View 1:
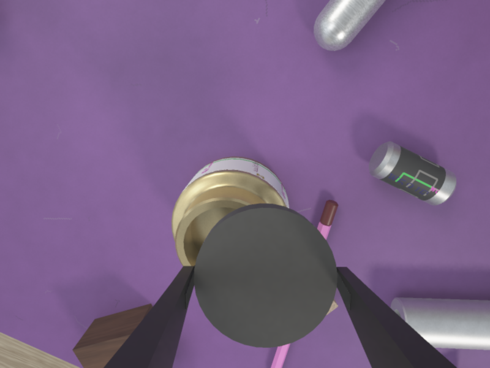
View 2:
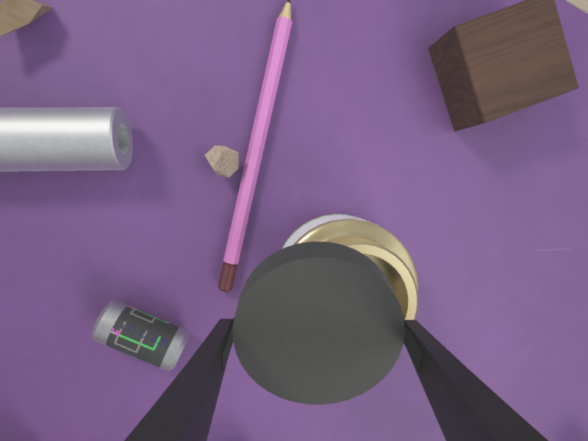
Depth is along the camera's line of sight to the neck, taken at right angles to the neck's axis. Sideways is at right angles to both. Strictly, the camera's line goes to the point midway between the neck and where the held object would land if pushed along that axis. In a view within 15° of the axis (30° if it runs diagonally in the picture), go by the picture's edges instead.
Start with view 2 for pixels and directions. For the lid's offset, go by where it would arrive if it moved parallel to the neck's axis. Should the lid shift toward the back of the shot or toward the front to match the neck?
Toward the back

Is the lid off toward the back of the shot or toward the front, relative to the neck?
Toward the front

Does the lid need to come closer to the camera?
No.

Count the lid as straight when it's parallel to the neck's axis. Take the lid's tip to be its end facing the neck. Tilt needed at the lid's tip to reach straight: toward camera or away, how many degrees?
Away, 10.0°

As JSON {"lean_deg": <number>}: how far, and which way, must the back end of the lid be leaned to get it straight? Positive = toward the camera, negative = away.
{"lean_deg": 10.0}

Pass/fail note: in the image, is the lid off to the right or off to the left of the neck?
Off to the left

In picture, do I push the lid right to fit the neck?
Yes

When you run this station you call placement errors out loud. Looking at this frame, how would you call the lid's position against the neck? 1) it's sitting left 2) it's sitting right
1

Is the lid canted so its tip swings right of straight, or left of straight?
Right

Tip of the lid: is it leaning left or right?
Right.
